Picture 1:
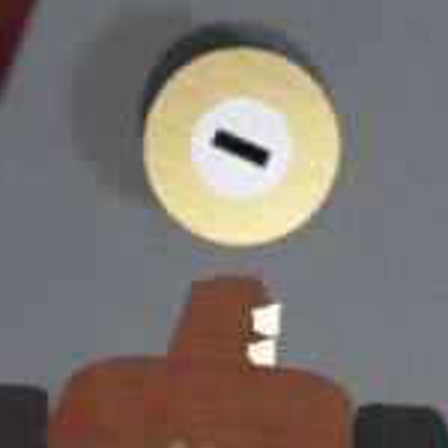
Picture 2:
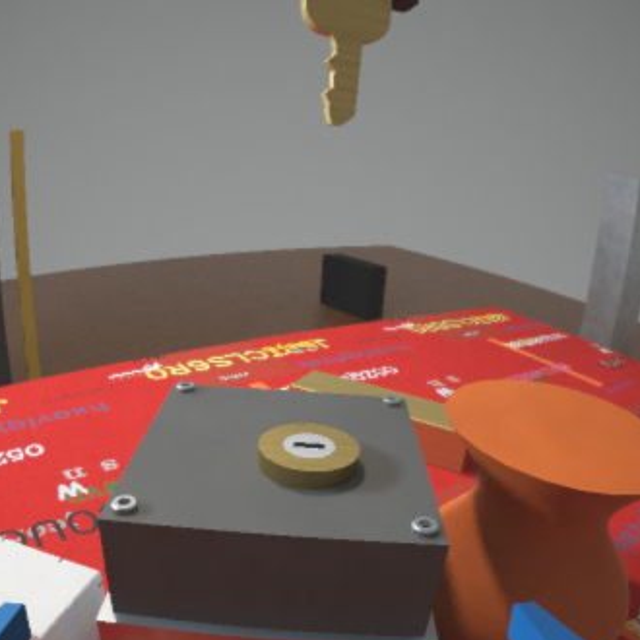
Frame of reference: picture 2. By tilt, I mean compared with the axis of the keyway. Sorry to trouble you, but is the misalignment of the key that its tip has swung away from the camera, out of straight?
No
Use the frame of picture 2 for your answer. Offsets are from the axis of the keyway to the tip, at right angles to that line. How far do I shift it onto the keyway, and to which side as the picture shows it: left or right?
1 mm to the left
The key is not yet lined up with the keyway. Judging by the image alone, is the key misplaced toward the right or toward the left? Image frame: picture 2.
Toward the right
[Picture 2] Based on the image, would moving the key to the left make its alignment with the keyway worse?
No
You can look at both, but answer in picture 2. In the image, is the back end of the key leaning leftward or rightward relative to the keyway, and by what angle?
Rightward, 3°
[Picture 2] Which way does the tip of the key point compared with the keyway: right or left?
Left
